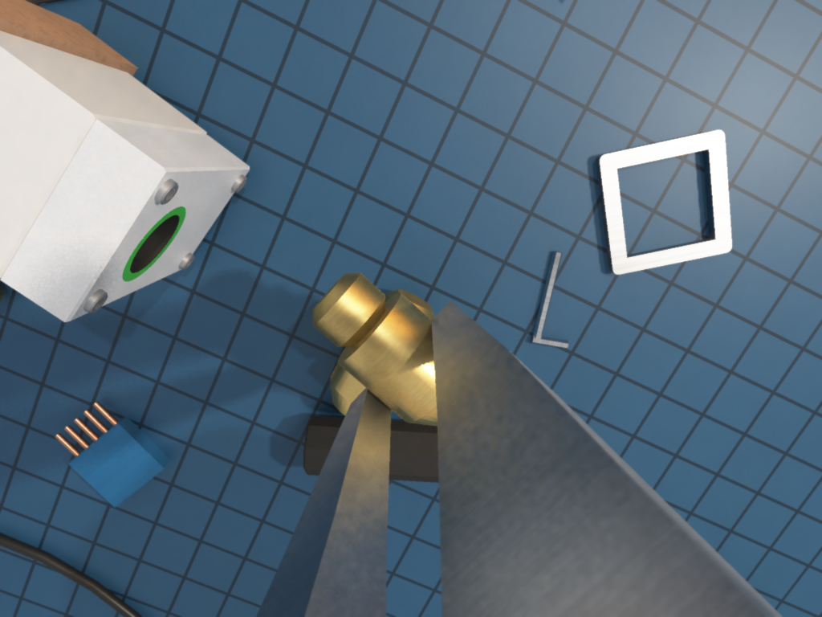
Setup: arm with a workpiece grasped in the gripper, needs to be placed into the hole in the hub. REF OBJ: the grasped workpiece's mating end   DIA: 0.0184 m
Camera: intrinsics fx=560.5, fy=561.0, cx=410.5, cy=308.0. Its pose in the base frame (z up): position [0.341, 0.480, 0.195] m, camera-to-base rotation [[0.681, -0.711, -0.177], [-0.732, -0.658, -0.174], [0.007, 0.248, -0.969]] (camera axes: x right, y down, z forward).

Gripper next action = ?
Tilt the workpiece's back end 5 degrees toward the top of the picture, pivoting on its tip. Move the workpiece 16 mm toward the bottom of the picture and 8 mm away from the viewer. Then push it straight in.

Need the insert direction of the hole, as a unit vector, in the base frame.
[-0.09, 1.00, 0.00]

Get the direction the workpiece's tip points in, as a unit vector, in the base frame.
[0.00, 1.00, -0.01]

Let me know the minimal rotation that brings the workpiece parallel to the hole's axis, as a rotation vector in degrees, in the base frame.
[1, 0, 5]

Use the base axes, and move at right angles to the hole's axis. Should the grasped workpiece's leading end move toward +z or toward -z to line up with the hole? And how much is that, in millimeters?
-z, 3 mm
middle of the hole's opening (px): (155, 244)
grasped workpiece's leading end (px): (328, 291)
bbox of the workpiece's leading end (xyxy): [312, 273, 345, 310]
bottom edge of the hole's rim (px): (132, 273)
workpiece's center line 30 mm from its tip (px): (413, 366)
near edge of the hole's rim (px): (145, 239)
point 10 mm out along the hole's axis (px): (188, 267)
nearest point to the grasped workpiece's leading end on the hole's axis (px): (292, 340)
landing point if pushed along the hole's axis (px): (187, 189)
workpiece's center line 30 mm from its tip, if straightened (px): (420, 358)
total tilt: 5 degrees
